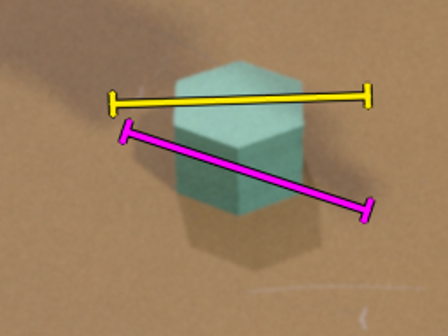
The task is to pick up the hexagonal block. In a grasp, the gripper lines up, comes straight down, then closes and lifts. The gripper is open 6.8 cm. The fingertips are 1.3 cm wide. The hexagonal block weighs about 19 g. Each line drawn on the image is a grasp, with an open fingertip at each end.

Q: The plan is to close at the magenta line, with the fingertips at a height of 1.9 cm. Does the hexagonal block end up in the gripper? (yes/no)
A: no
